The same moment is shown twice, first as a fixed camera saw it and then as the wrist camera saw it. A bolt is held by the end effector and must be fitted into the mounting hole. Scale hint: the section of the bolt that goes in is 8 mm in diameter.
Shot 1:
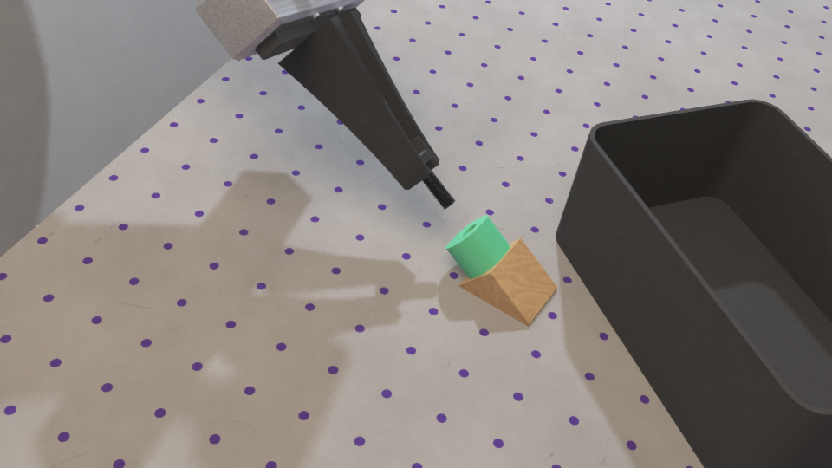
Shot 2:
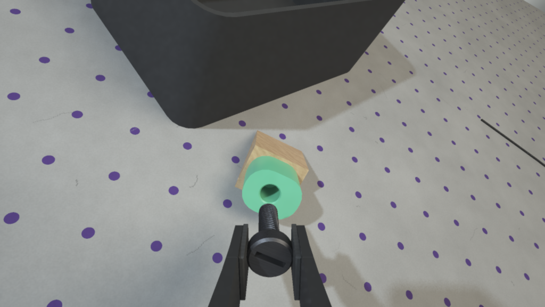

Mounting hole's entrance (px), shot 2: (270, 194)
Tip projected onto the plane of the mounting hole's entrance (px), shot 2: (267, 194)
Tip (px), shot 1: (449, 205)
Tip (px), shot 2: (268, 211)
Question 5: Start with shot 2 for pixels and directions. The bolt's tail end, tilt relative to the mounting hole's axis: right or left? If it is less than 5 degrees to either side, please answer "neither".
neither
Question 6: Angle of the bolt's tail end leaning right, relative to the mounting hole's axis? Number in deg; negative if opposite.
1
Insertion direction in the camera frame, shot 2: [-0.01, -0.31, 0.95]
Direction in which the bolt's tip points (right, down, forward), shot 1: [0.61, 0.78, 0.17]
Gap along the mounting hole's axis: 16.3 mm
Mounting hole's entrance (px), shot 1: (467, 230)
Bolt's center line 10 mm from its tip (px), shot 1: (437, 189)
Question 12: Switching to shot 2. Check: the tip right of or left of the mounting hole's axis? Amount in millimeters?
1.0 mm left
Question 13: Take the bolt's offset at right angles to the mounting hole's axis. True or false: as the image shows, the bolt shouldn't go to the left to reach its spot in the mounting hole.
True
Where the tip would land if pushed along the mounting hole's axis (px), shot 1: (468, 229)
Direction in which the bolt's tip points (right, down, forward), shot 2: [-0.03, -0.31, 0.95]
